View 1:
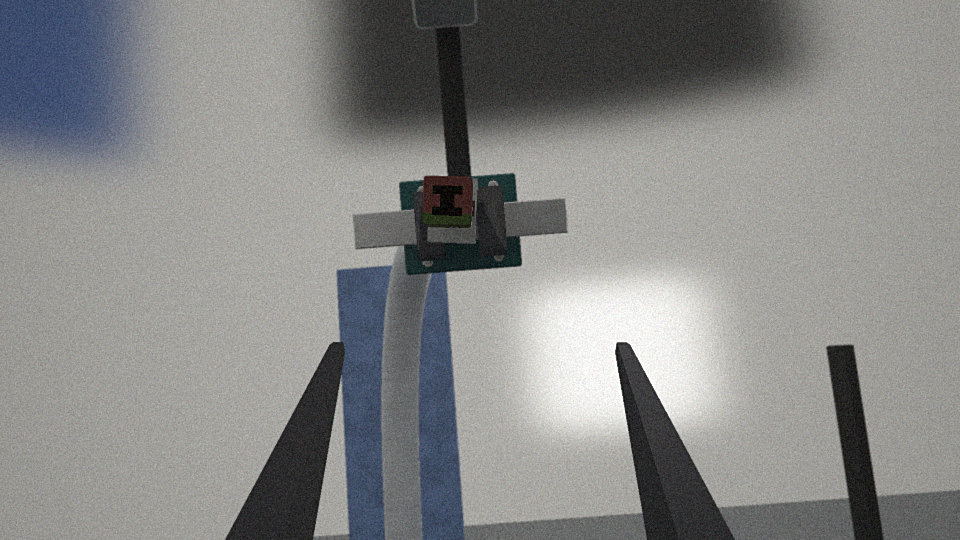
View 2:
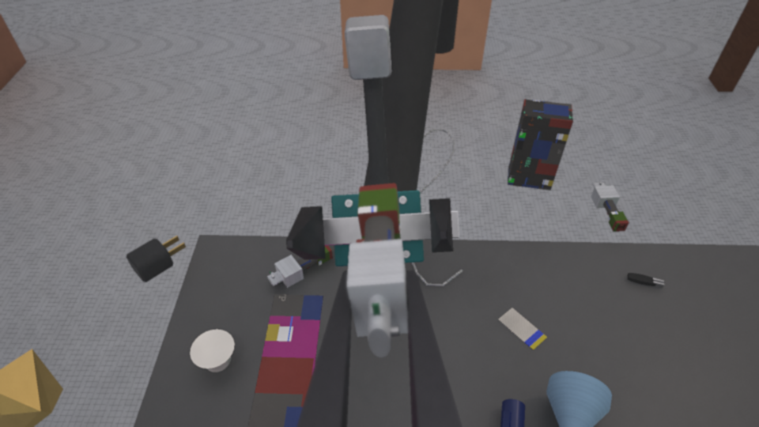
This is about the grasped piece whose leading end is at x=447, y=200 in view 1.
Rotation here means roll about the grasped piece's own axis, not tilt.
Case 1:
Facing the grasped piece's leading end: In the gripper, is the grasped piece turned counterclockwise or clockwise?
clockwise
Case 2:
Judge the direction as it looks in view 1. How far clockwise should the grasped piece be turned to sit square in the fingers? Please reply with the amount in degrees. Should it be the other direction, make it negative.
-6.4
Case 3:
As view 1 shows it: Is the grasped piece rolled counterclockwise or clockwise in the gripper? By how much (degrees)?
6.4 degrees clockwise
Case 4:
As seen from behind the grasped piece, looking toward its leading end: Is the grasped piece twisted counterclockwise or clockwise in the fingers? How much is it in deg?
6.4 degrees counterclockwise
